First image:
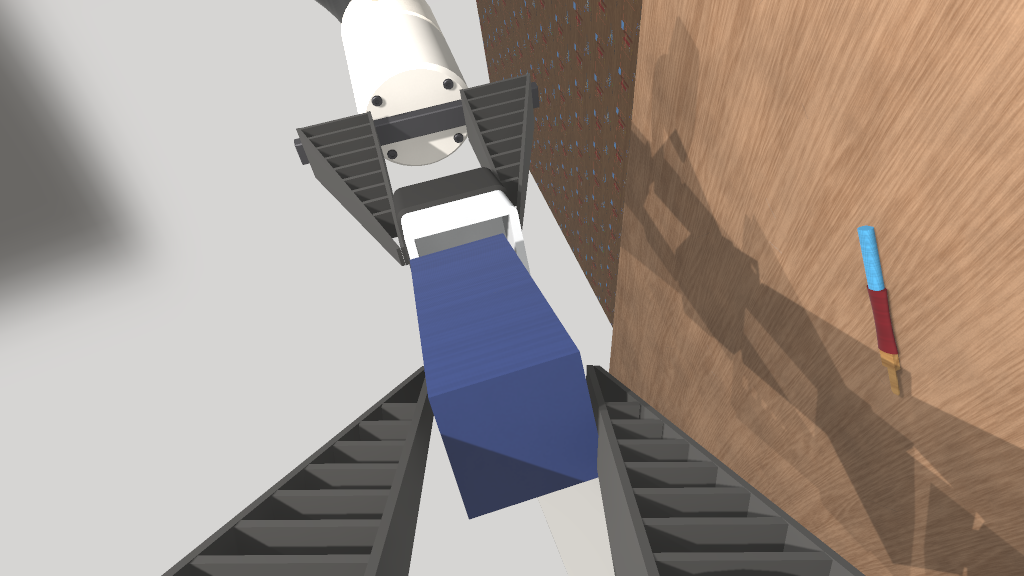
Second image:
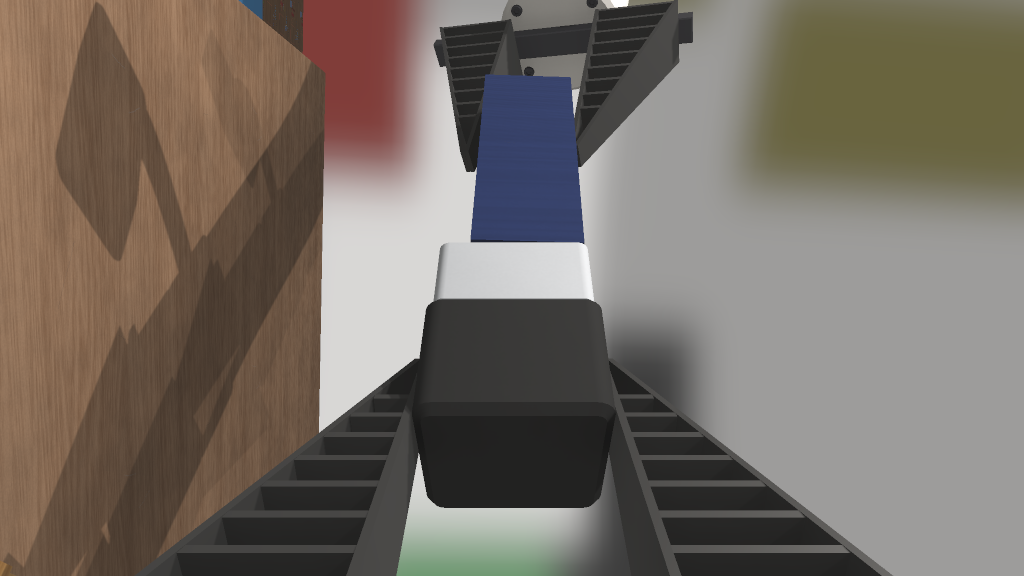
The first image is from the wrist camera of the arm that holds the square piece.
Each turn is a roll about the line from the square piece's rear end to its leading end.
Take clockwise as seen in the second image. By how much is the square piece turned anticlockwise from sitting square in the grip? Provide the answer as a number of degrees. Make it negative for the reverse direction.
-13
